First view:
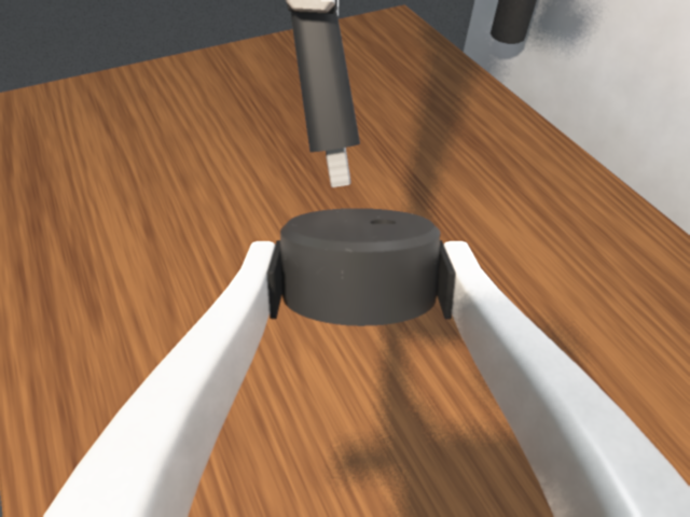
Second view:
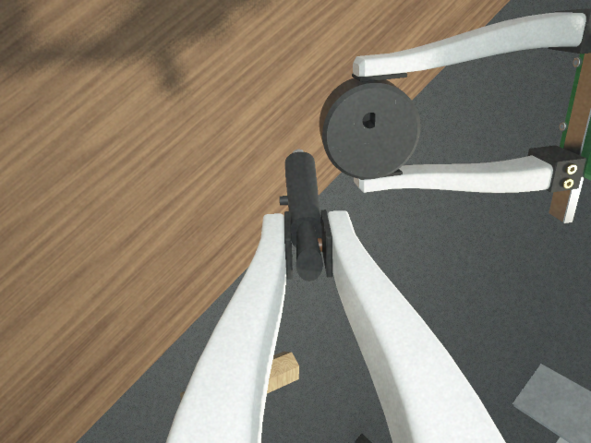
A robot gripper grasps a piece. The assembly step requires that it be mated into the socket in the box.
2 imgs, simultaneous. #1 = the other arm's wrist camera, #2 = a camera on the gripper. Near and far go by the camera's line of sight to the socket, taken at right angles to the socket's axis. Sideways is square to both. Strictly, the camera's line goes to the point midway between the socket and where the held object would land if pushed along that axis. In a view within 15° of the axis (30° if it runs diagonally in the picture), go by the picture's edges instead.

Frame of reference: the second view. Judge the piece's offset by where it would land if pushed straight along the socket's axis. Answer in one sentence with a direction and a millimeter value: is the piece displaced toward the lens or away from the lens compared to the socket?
It is displaced 1 mm away from the lens.
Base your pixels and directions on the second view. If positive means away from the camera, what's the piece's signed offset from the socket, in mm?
+1 mm
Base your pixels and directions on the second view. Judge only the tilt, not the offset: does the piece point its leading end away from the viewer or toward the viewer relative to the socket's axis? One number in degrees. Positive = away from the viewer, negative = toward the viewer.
-9
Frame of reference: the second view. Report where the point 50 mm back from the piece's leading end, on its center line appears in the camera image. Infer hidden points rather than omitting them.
(305, 222)
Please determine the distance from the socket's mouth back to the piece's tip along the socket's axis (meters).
0.005 m
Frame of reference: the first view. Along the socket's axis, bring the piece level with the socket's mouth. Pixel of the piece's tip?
(341, 200)
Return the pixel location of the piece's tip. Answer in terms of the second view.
(298, 155)
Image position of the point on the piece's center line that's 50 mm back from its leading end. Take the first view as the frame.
(316, 27)
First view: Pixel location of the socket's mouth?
(383, 222)
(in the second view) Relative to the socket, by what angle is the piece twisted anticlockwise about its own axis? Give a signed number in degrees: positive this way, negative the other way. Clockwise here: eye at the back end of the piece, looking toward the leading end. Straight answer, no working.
0
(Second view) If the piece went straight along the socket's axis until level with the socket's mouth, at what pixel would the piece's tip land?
(298, 152)
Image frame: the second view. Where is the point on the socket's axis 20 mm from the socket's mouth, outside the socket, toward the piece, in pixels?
(379, 133)
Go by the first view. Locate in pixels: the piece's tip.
(341, 185)
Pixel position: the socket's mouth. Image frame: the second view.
(370, 120)
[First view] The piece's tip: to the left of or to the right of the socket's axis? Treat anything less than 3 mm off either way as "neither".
left
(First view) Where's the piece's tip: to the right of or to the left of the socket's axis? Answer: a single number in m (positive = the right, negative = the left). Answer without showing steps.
-0.013
